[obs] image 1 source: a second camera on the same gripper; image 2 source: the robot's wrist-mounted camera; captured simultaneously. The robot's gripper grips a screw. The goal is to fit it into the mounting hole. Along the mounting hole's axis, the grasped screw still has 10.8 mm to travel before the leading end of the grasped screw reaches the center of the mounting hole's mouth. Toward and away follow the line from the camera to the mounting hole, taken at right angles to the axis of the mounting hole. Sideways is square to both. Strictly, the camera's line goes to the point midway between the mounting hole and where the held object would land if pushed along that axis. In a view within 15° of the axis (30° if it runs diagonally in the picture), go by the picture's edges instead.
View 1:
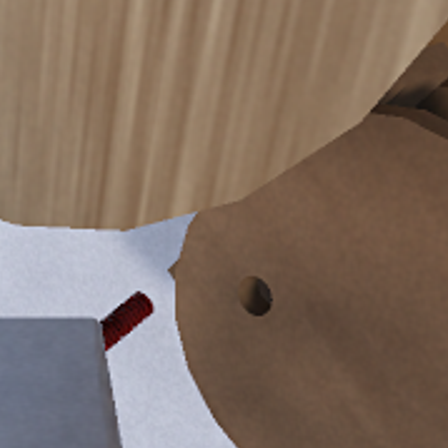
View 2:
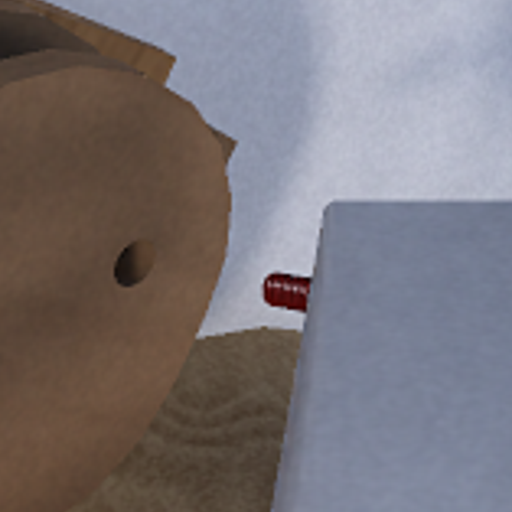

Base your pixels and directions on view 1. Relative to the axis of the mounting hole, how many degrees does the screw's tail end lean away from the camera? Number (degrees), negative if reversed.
+15
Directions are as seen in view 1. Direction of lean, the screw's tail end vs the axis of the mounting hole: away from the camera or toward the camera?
Away
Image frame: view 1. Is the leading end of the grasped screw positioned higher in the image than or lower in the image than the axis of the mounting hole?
Higher
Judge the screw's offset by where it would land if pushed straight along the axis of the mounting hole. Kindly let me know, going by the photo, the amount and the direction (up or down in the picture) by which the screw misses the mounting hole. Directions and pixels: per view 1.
Up, 4.2 mm
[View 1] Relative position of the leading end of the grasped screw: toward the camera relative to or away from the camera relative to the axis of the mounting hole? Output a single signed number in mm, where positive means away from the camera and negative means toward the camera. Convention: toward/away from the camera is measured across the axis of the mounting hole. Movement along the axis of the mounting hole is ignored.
+4.6
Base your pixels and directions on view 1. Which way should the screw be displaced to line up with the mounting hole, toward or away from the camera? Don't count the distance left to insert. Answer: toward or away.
toward
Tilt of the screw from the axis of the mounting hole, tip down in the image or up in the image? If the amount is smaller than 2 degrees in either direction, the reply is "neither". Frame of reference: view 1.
Up
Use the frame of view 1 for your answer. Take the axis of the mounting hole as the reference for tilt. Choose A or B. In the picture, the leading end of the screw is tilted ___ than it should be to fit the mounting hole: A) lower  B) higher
B
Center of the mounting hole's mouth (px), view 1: (254, 296)
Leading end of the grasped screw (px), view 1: (145, 302)
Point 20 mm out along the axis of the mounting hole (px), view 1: (128, 354)
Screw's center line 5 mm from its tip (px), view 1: (112, 329)
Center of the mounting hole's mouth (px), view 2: (135, 263)
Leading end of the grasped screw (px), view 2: (273, 288)
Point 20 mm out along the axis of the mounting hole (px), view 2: (295, 372)
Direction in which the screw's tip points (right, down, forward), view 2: [-0.73, -0.12, 0.67]
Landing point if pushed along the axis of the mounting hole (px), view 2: (190, 235)
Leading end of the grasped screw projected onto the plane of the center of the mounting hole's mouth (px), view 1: (210, 274)
